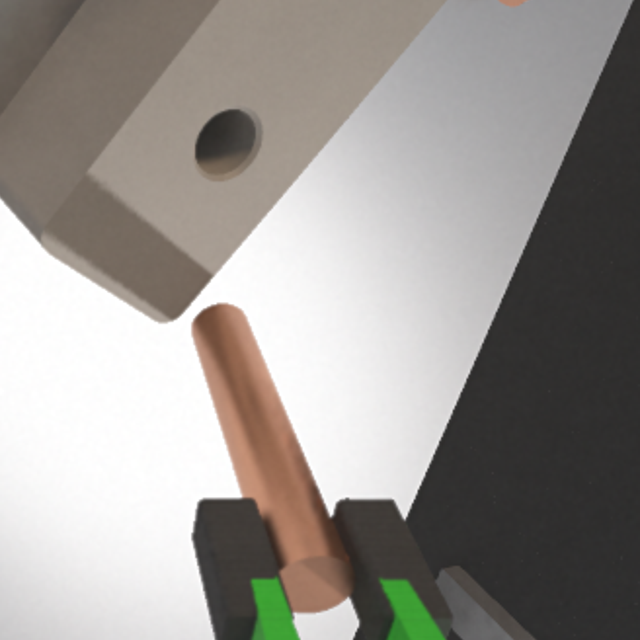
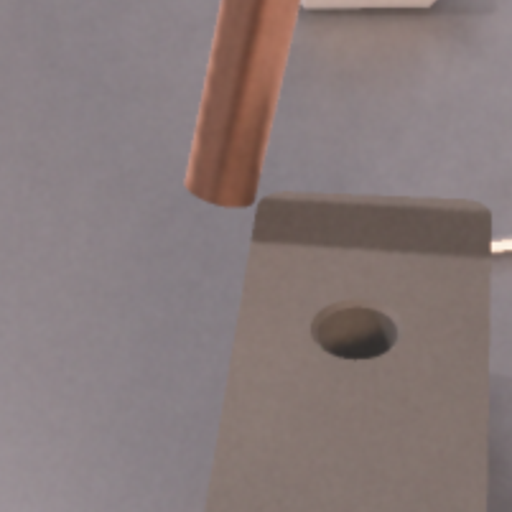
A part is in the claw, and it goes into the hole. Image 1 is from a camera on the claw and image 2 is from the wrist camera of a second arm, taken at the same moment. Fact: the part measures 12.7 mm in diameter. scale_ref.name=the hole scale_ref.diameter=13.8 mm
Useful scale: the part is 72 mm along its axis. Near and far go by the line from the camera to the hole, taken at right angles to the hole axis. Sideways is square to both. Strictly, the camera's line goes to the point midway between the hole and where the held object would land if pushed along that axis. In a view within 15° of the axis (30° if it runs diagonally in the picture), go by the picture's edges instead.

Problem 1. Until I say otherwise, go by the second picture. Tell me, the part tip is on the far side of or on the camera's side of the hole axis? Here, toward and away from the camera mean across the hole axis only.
far side
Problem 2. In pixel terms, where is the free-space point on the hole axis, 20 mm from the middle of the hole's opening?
(352, 232)
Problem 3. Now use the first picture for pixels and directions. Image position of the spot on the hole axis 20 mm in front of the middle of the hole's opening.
(287, 183)
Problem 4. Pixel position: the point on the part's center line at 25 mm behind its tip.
(244, 397)
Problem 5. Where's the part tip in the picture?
(219, 327)
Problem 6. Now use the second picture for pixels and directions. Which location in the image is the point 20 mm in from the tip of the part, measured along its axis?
(242, 85)
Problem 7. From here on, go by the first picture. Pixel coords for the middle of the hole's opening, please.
(228, 144)
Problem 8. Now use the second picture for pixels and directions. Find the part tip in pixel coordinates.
(220, 190)
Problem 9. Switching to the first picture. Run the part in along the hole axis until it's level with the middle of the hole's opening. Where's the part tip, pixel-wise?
(207, 316)
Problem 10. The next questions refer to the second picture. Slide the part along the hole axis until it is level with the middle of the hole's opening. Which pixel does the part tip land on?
(222, 213)
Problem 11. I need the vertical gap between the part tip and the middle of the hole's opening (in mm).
4.9
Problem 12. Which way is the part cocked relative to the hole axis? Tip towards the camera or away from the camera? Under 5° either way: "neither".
towards
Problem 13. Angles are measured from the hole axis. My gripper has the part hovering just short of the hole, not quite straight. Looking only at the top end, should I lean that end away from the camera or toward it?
Toward the camera.
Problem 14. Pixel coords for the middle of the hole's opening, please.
(357, 328)
